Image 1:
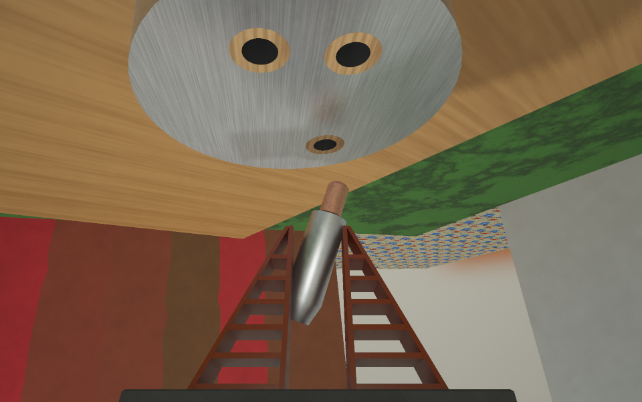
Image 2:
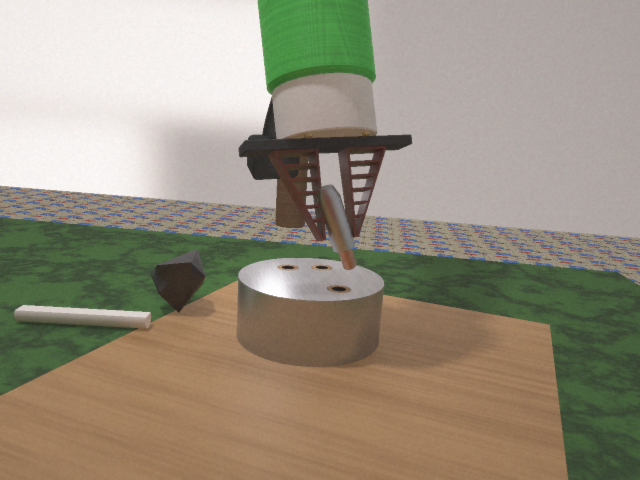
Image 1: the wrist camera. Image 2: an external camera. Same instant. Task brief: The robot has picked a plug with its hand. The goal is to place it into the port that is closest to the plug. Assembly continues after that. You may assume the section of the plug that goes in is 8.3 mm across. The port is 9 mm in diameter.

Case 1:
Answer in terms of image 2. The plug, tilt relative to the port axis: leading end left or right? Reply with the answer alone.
Right
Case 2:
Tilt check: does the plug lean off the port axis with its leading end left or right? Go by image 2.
Right
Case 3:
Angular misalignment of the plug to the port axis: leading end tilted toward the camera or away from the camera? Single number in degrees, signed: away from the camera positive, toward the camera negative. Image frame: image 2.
+10
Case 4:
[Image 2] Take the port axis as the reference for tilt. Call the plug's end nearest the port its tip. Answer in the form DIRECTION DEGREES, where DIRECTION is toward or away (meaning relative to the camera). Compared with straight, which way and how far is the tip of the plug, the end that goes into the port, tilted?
away 10
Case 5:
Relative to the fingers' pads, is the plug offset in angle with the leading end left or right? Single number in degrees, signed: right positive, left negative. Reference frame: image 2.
+18
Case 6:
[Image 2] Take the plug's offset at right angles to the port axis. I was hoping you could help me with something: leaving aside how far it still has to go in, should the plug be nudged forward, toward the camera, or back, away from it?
back
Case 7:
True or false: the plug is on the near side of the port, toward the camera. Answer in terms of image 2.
True
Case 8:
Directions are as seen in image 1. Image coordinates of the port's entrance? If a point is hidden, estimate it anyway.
[325, 145]
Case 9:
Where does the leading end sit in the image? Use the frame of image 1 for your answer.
[339, 184]
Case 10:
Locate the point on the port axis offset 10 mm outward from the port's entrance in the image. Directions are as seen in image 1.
[327, 168]
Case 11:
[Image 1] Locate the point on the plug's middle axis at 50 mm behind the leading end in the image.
[298, 315]
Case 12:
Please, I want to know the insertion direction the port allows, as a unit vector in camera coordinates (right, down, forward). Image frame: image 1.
[-0.08, -0.93, 0.35]
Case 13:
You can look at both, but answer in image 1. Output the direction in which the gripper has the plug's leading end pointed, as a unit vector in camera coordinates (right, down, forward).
[0.30, -0.90, 0.32]
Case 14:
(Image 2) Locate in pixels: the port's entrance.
[339, 289]
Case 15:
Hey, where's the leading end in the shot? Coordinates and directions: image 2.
[350, 267]
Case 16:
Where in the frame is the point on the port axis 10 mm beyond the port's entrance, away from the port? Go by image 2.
[340, 273]
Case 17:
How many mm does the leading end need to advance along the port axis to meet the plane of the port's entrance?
14.8 mm
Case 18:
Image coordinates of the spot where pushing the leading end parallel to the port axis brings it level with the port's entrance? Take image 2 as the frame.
[348, 291]
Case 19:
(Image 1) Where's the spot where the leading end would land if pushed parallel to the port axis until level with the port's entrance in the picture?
[335, 150]
